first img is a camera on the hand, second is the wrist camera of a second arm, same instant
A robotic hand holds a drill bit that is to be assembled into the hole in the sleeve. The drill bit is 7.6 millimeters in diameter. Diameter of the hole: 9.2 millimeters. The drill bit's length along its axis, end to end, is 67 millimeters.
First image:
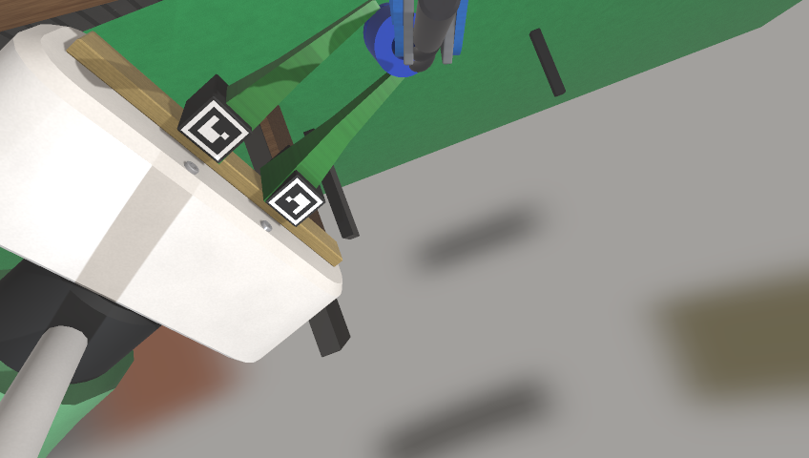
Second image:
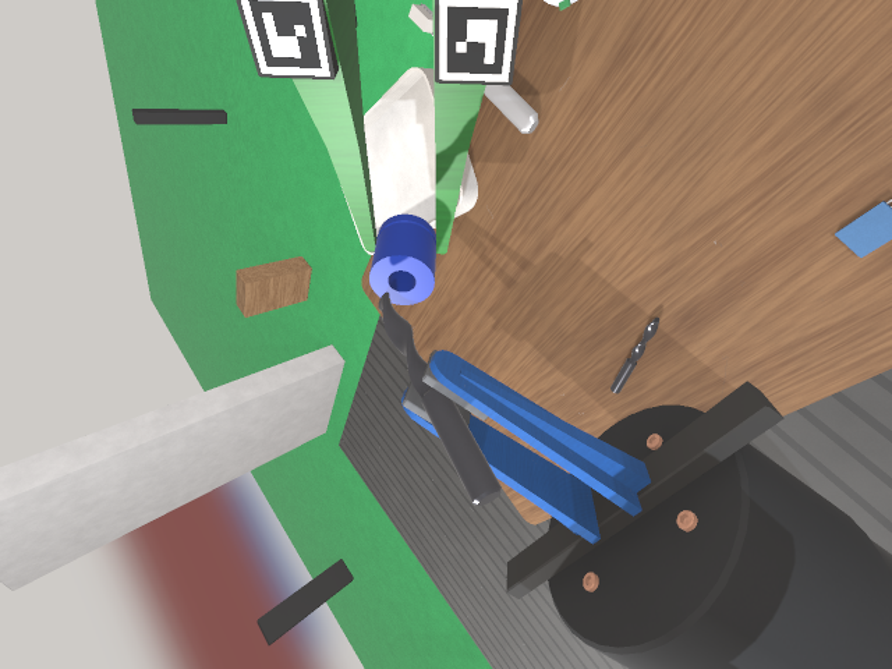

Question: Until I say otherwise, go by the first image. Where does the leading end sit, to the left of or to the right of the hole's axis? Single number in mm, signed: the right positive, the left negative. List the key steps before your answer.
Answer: Leading end at [419, 63], hole at [404, 46]
Gap along the axis ≈ 9.0 mm
Pushed straight in, it lands at [412, 57]
Its miss has a component of 8.4 px to the right
Scale that way ≈ 2.77 px/mm
Offset = 8.4 / 2.77 = 3.0 mm
Answer: 3.0

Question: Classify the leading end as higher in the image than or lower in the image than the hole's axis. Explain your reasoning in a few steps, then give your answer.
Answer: Leading end at [419, 63], hole at [404, 46]
Gap along the axis ≈ 9.0 mm
Pushed straight in, it lands at [412, 57]
Its miss has a component of 11.6 px toward the bottom of the picture
Scale that way ≈ 3.05 px/mm
Offset = 11.6 / 3.05 = 3.8 mm
Answer: Lower

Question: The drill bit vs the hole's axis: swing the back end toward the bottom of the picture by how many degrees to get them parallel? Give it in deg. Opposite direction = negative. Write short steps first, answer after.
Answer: Leading end at [419, 63]
50 mm back along its center line: [432, 23]
If it were straight, that would be at [477, 116]
The difference has a component of 90.3 px toward the top of the picture
At about 4.53 px/mm, that's 90.3 / 4.53 = 19.9 mm
Its back end leans asin(19.9 / 50) = 23° that way, so its leading end points toward the bottom of the picture
Answer: 23

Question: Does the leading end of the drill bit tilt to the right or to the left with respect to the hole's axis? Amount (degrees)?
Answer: Right, 12°
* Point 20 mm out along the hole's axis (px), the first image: [420, 60]
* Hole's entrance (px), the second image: [401, 281]
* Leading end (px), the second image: [383, 301]
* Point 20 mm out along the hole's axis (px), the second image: [396, 326]
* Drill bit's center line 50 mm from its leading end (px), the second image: [455, 434]
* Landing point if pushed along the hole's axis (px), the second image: [387, 282]

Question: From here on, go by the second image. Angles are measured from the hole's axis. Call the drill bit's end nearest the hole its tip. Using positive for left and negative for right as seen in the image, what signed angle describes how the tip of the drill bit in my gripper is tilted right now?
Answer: 27°
